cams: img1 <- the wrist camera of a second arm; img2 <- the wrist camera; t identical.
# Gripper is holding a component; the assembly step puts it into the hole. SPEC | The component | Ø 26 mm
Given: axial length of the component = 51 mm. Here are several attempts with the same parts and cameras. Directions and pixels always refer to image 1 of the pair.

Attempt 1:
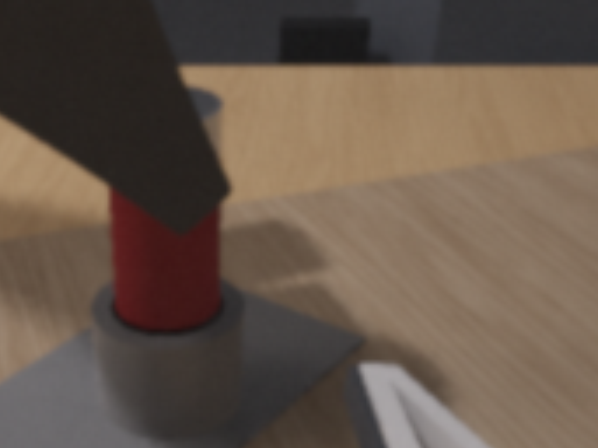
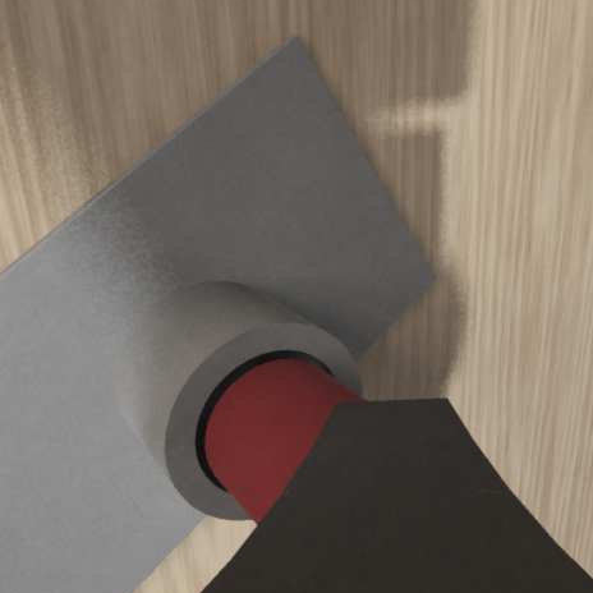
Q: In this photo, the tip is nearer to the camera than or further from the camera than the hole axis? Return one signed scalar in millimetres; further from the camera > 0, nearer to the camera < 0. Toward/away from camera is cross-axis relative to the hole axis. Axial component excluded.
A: 0
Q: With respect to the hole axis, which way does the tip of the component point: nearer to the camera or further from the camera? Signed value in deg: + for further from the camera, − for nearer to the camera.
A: 0
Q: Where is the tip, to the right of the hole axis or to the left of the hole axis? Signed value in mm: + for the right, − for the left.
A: 0
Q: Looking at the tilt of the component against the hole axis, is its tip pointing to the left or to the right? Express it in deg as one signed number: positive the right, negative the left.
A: 0
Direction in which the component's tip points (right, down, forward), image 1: [0.05, 0.80, 0.60]

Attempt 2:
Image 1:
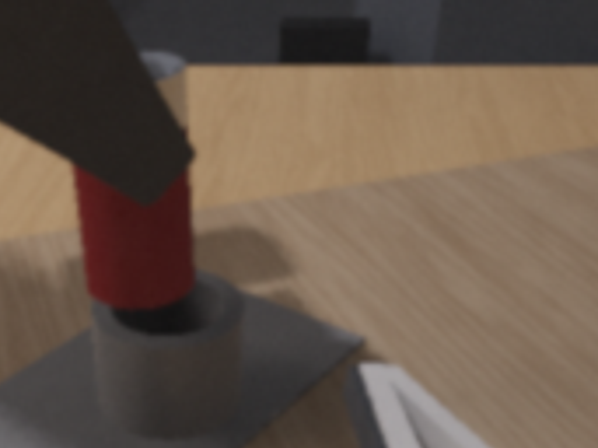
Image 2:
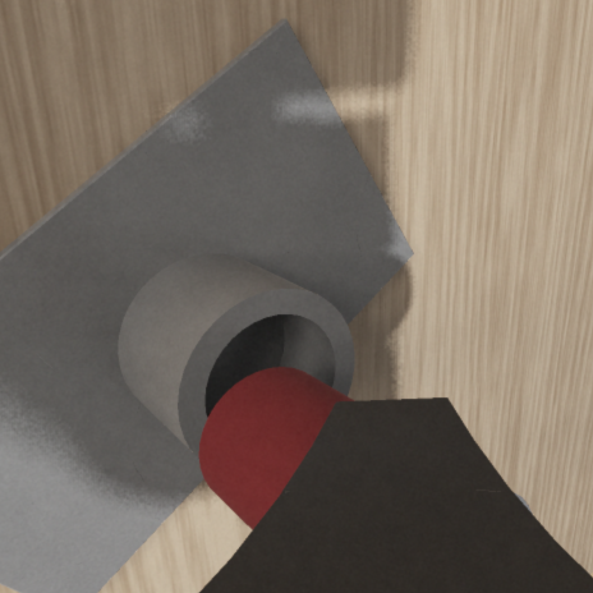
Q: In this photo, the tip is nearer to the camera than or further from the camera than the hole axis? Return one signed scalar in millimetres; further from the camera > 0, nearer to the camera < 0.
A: -5
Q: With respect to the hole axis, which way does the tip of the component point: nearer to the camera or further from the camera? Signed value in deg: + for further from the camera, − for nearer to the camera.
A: -3
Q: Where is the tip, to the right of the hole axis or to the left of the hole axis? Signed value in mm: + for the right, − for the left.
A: -6
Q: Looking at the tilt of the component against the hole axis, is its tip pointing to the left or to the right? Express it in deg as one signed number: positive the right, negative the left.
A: 2
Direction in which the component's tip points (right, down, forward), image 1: [0.08, 0.82, 0.56]

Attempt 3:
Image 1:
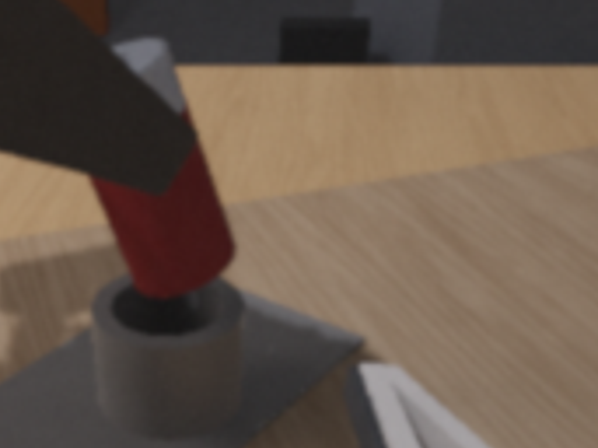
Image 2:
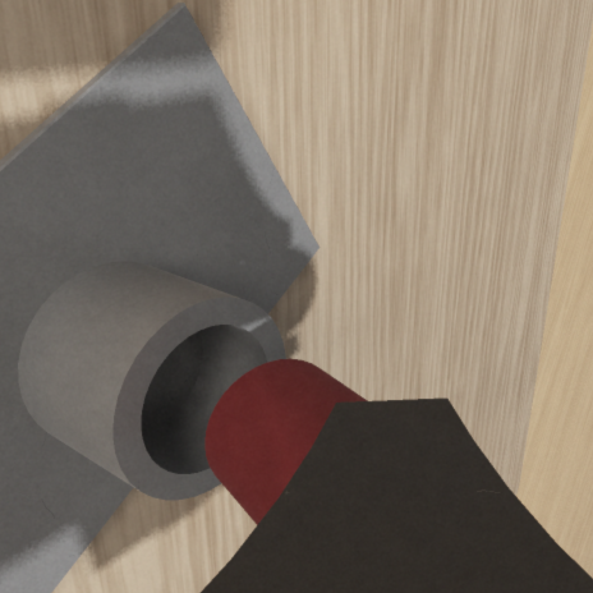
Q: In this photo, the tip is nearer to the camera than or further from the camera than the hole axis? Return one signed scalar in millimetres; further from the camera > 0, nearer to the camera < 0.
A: -1
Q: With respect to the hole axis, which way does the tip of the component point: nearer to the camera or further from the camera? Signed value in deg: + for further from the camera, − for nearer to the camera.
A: 2
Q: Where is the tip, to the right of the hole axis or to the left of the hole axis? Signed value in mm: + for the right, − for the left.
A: 4
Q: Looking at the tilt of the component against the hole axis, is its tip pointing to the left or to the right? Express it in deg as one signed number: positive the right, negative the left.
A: 18
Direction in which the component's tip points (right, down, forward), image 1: [0.36, 0.73, 0.58]

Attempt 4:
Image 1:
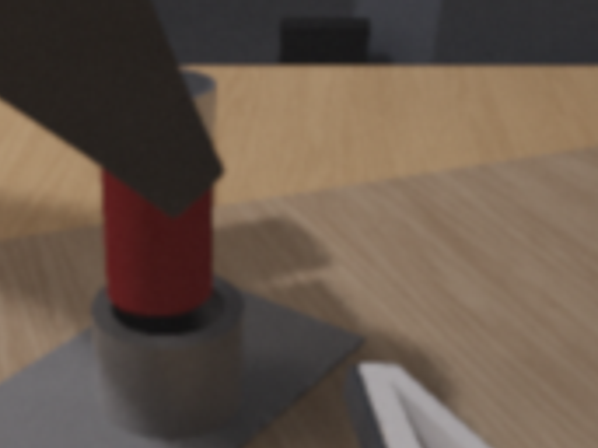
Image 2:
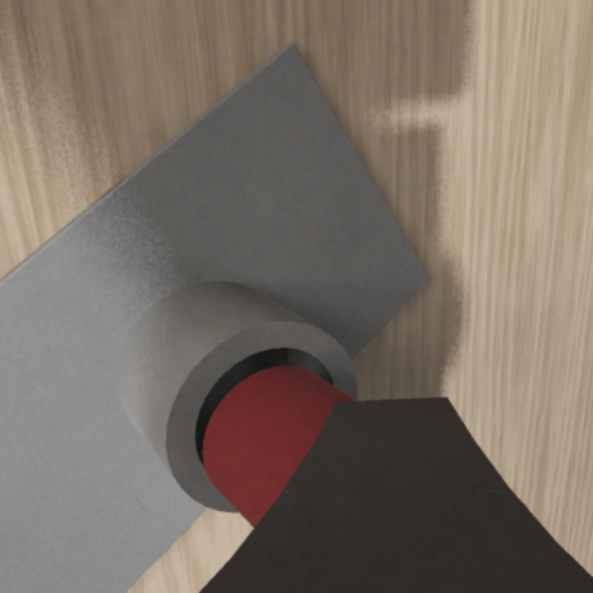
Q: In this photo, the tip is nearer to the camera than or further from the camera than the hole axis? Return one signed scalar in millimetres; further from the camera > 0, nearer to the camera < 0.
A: -1
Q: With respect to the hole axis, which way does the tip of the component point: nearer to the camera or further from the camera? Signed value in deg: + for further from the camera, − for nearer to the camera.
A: -2
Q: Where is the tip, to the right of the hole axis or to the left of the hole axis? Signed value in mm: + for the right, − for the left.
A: -2
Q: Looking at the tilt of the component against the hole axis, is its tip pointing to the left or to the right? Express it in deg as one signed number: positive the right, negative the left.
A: -1
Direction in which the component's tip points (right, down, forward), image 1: [0.04, 0.82, 0.57]

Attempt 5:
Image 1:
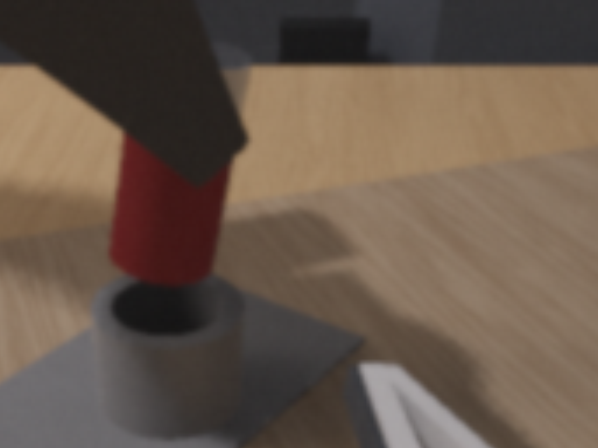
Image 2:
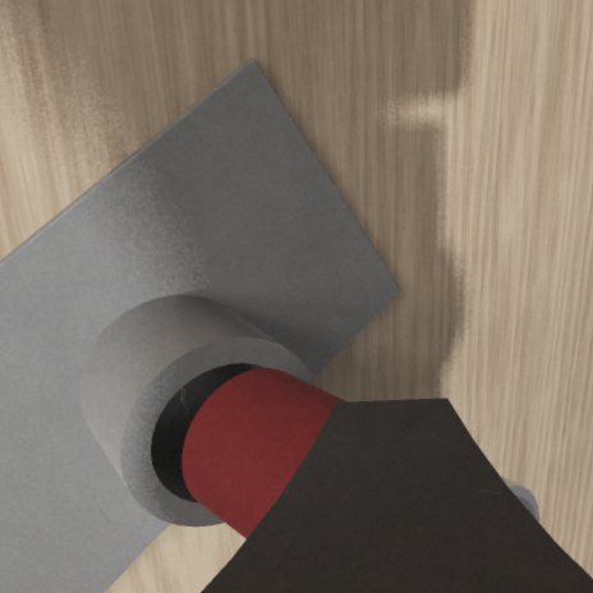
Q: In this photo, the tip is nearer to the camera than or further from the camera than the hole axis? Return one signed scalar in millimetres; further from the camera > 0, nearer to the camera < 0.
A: 4
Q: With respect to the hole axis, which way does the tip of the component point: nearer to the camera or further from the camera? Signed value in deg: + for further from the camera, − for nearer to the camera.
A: -3
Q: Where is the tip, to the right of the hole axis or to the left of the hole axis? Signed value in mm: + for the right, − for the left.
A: -1
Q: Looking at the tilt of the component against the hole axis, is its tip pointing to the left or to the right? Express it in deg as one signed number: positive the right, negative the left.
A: -10
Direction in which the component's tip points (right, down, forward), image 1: [-0.12, 0.82, 0.56]

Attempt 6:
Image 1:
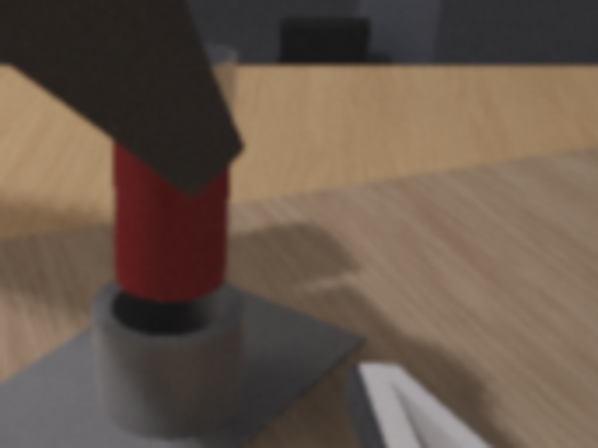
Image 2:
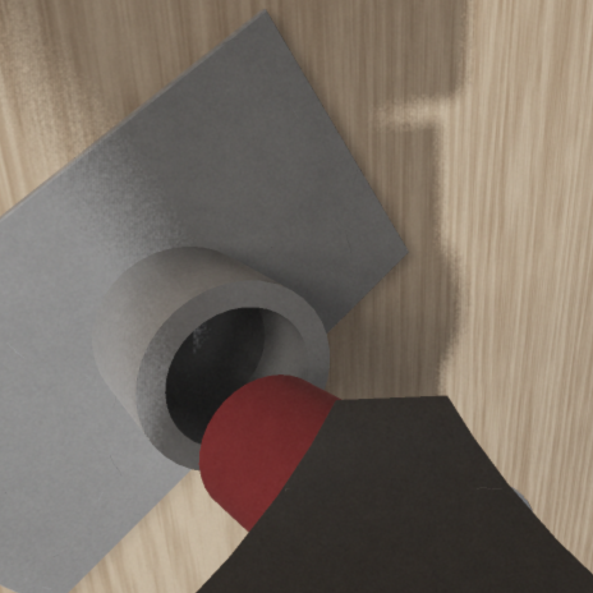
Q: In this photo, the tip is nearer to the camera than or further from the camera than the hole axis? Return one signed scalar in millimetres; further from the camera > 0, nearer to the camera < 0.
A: -8
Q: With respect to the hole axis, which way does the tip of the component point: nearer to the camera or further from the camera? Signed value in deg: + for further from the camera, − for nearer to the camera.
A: -5
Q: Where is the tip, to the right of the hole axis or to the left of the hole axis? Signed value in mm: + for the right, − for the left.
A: 1
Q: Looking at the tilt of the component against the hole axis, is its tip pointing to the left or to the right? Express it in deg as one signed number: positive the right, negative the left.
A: -2
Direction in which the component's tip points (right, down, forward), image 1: [0.01, 0.85, 0.53]
